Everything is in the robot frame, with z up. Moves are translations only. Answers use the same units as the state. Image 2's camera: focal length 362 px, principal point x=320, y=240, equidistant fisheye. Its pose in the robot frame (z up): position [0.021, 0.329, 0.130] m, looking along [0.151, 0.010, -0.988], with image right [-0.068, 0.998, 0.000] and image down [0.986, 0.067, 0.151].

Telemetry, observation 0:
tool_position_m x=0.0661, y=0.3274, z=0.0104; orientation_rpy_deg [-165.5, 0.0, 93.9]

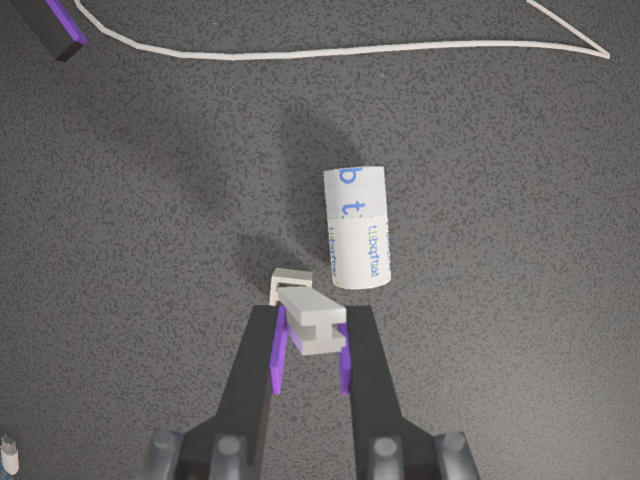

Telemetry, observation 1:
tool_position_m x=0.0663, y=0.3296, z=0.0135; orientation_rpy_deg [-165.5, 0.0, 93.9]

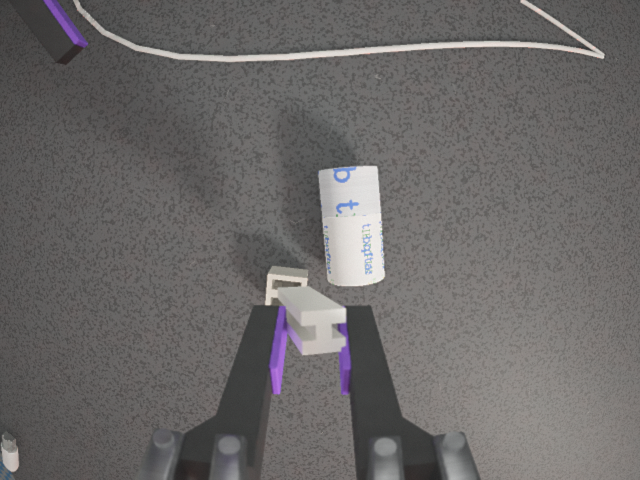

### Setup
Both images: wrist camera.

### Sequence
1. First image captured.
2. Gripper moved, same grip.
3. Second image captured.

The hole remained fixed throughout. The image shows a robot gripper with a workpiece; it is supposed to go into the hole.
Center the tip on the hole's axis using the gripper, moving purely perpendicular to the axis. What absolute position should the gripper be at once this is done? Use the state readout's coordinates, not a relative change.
x=0.0699, y=0.3248, z=0.0135

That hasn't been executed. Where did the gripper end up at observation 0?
x=0.0661, y=0.3274, z=0.0104
